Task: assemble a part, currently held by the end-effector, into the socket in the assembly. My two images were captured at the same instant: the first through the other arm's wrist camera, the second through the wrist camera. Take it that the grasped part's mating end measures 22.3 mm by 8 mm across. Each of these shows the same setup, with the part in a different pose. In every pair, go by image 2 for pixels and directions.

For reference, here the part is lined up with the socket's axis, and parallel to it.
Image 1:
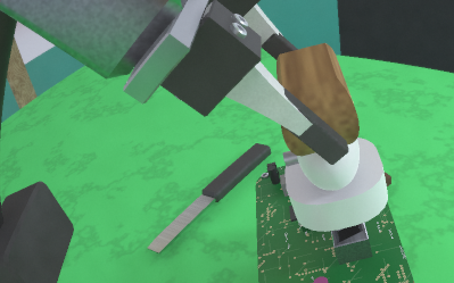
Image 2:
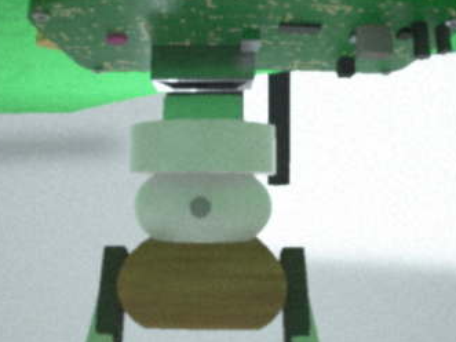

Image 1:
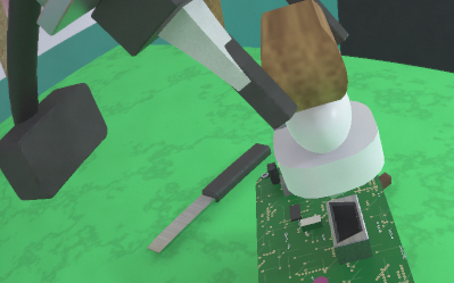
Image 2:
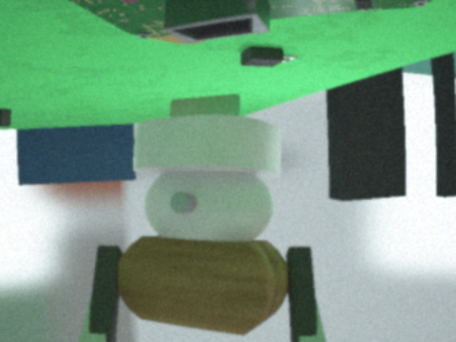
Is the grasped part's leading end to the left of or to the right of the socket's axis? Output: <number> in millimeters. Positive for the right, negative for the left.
-1.7
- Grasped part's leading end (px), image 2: x=210, y=99
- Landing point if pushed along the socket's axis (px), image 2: x=211, y=32
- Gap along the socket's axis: 21.5 mm

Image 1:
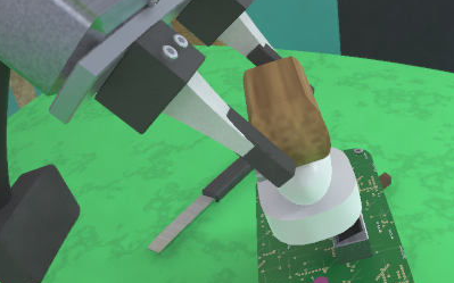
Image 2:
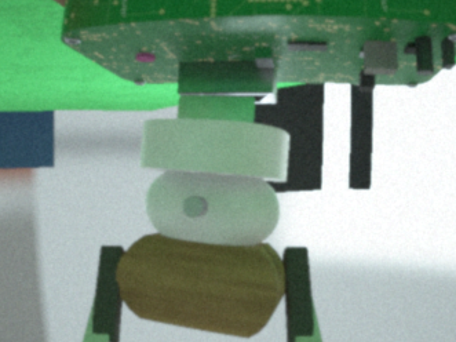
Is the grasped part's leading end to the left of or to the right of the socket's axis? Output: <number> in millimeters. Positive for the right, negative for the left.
-2.4
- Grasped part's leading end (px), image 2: x=220, y=98
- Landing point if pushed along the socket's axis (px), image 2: x=220, y=90
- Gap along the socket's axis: 2.4 mm

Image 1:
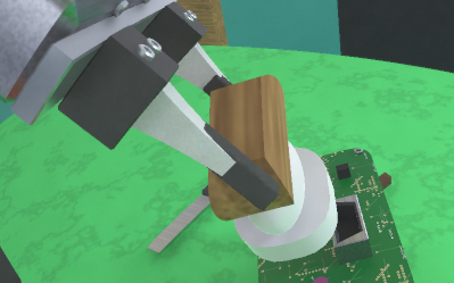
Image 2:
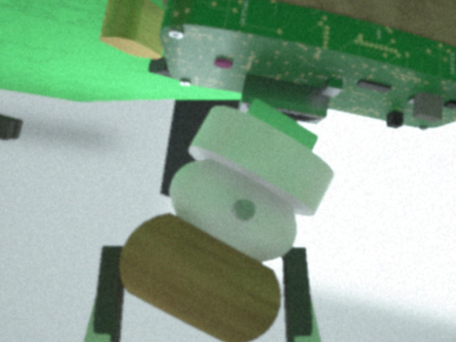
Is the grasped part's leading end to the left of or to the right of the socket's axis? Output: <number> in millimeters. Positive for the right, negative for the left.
+1.3
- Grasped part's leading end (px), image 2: x=284, y=119
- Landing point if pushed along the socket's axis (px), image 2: x=287, y=101
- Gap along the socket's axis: 5.8 mm

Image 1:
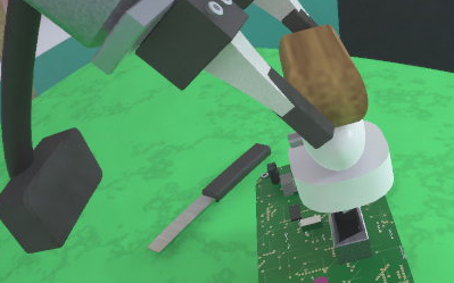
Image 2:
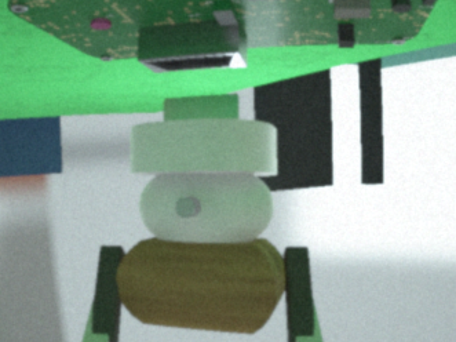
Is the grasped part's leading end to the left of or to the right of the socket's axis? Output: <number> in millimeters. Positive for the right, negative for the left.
+3.3
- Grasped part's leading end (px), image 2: x=204, y=98
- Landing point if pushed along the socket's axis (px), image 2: x=204, y=66
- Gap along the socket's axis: 9.7 mm
